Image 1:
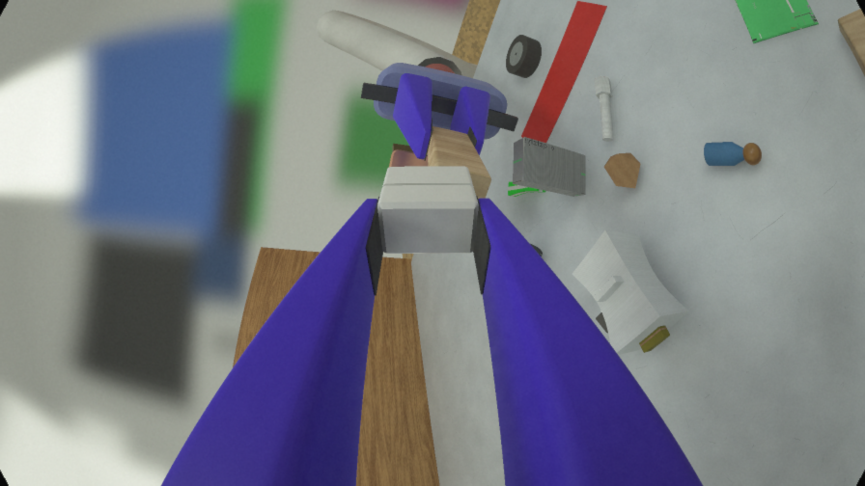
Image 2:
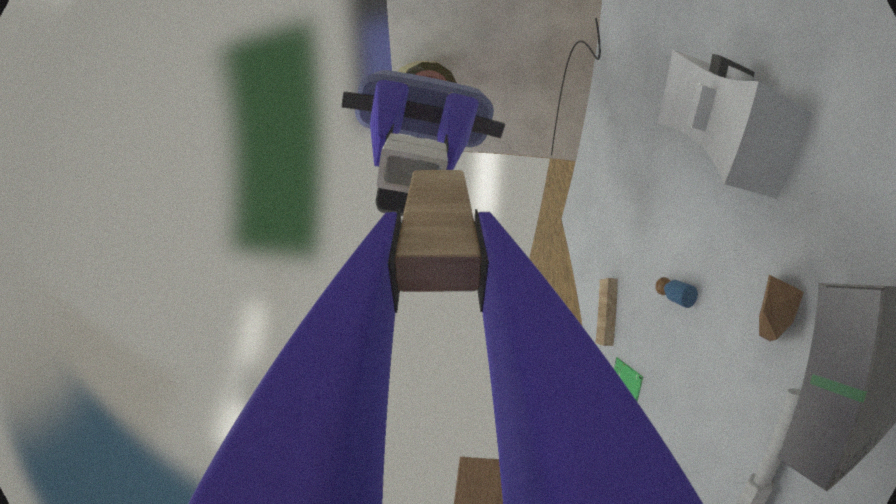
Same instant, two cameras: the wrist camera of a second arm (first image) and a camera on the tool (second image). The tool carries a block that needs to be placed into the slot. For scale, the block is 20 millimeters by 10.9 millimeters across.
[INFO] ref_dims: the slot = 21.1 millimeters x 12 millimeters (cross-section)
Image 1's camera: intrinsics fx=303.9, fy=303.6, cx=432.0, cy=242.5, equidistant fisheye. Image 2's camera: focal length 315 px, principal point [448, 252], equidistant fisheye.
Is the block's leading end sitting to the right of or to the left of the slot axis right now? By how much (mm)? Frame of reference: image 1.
Right, 11.2 mm
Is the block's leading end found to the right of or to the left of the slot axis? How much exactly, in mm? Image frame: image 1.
Right, 11.2 mm
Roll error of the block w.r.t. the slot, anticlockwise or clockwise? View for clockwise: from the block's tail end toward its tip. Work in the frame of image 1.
Anticlockwise
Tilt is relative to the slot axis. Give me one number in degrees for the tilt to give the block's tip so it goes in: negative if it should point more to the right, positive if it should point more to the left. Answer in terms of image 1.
+2°
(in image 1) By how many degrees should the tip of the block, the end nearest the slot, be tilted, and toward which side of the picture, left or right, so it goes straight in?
2° to the left
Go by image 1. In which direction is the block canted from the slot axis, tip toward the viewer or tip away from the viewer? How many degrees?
Toward, 3°
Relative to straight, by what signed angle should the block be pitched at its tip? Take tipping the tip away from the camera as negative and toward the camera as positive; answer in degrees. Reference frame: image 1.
-3°
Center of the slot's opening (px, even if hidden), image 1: [427, 189]
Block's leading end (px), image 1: [460, 185]
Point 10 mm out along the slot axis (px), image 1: [427, 177]
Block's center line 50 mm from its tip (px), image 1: [448, 144]
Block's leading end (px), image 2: [438, 182]
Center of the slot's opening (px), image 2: [411, 173]
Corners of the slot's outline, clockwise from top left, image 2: [387, 155], [440, 165], [433, 191], [383, 182]
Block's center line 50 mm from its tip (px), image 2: [438, 252]
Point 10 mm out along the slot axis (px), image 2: [409, 184]
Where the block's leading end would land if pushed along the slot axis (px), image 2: [438, 180]
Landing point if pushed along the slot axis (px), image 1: [461, 188]
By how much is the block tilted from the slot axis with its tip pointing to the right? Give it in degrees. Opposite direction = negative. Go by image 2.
+1
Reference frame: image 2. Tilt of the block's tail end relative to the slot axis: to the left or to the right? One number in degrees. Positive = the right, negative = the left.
-1
